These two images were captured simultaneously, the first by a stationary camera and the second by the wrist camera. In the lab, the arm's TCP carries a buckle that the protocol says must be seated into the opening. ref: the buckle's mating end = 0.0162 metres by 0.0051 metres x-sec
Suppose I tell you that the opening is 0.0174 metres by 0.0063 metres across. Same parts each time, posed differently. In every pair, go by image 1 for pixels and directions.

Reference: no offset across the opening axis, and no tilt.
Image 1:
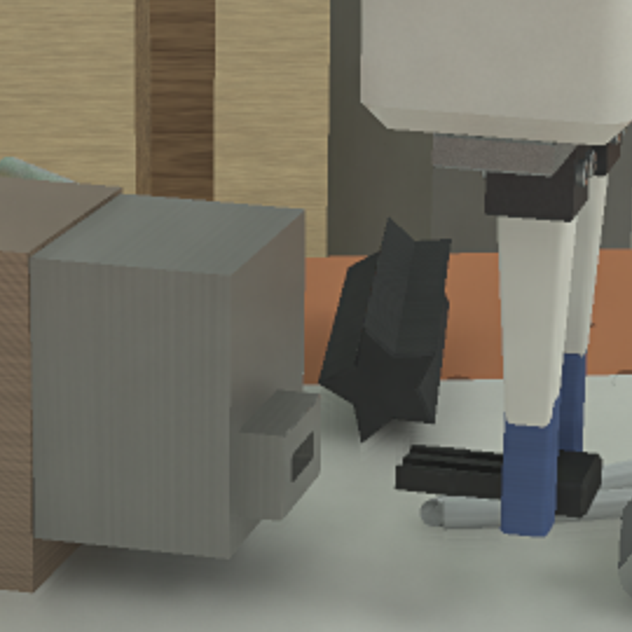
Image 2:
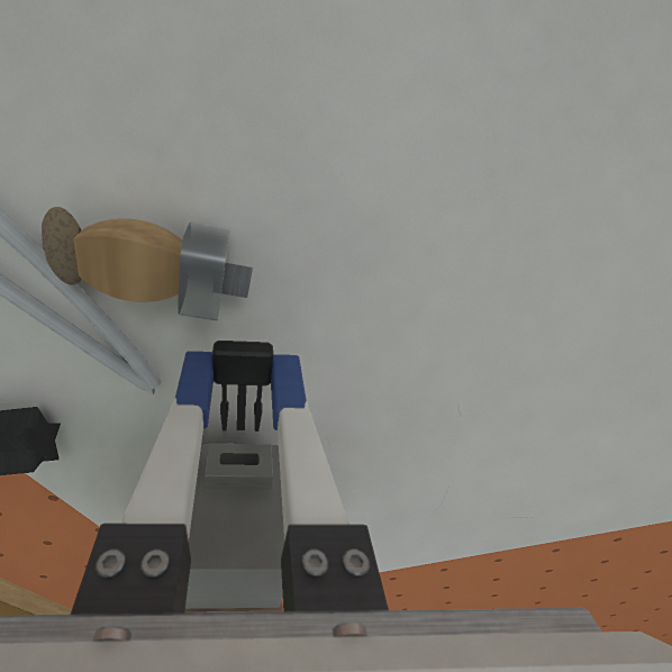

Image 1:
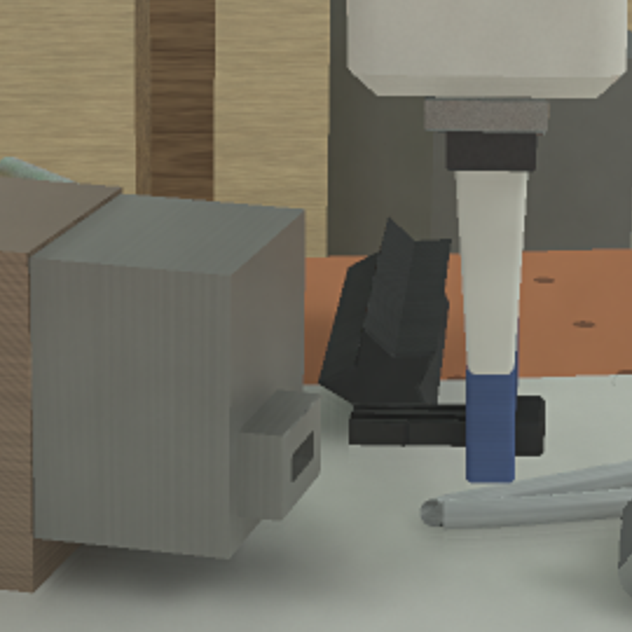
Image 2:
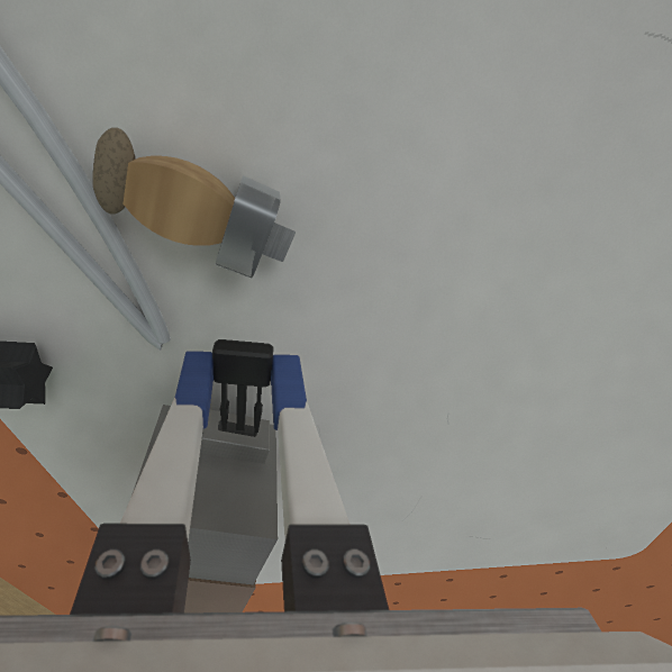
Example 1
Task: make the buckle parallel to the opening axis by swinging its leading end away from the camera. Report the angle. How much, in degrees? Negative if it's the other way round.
9
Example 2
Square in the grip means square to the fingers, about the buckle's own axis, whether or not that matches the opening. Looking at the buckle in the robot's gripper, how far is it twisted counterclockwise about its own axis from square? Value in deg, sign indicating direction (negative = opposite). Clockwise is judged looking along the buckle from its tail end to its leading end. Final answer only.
-5
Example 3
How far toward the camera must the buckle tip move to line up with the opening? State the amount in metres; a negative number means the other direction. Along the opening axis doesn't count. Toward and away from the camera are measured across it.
-0.0025
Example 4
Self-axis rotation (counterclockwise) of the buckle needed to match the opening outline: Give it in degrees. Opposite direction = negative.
2
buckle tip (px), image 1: (350, 423)
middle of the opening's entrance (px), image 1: (302, 456)

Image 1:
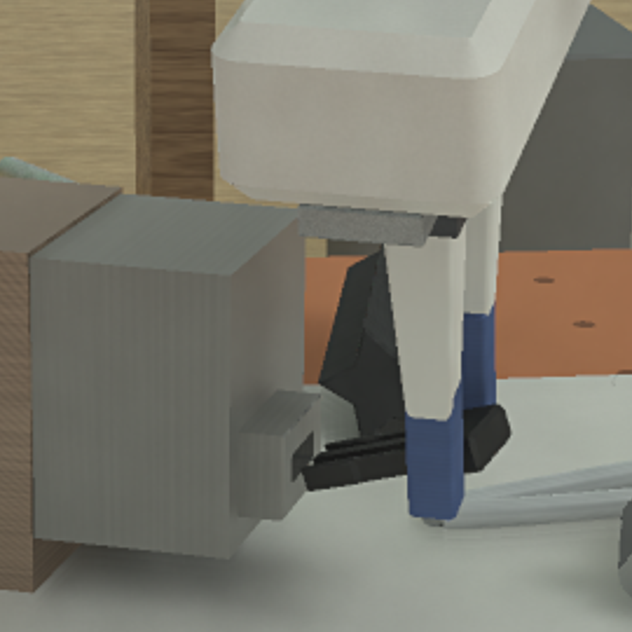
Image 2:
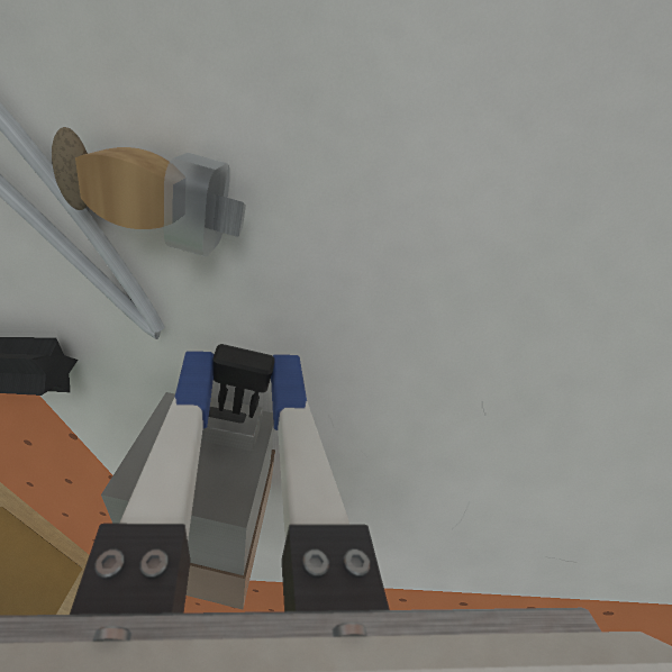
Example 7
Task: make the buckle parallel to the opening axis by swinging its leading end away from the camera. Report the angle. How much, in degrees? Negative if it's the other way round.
-14
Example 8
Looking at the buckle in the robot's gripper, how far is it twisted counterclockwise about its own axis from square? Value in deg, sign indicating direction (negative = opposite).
-11
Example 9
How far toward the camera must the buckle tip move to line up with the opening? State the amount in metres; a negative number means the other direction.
-0.0045
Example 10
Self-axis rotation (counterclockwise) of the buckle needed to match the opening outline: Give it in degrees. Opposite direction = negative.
-3
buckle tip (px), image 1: (317, 467)
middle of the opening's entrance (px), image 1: (302, 456)
